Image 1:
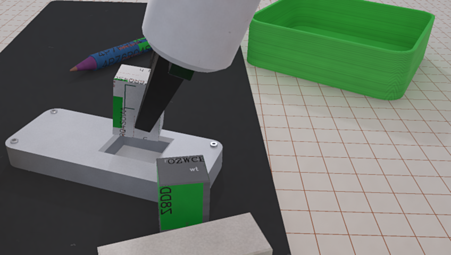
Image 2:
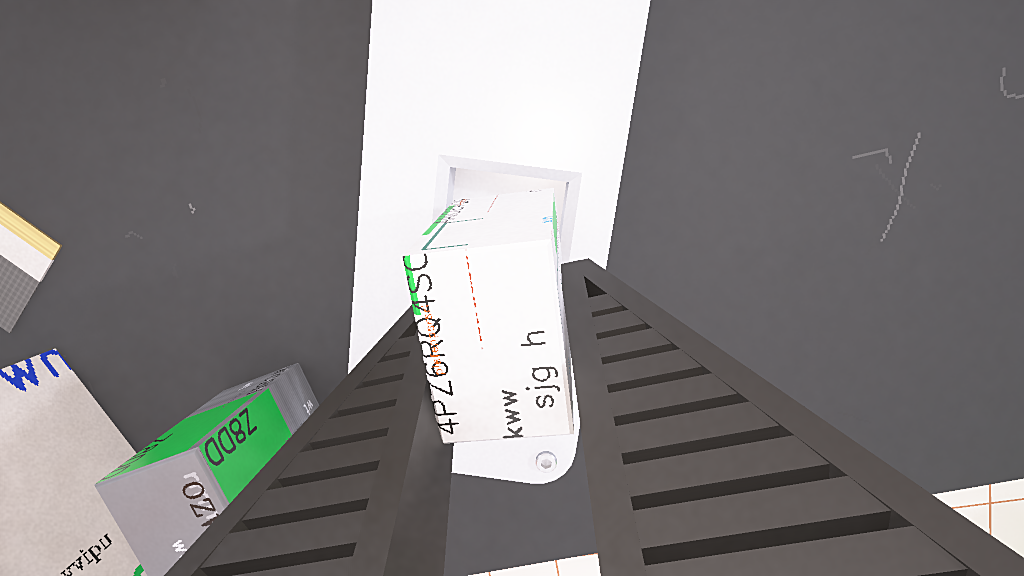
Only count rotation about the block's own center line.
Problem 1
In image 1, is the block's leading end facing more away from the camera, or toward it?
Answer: Away
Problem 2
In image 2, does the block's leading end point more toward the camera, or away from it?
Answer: Away
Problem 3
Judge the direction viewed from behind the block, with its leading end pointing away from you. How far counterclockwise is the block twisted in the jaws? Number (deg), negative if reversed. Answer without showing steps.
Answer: -6.6
